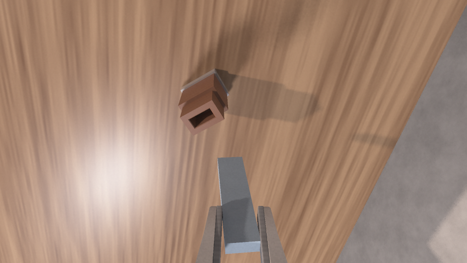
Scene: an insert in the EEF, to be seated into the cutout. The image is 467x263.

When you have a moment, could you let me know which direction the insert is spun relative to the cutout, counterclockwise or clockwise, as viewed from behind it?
Clockwise
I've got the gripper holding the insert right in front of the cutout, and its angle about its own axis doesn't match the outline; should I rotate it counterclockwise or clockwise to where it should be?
Rotate it 30° counterclockwise.
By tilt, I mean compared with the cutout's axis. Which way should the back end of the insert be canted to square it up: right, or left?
It should be canted left.
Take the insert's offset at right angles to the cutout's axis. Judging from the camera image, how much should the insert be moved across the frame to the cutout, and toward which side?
15 mm toward the left
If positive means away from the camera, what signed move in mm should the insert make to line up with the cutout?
-16 mm
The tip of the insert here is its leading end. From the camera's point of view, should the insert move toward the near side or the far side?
Toward the near side.
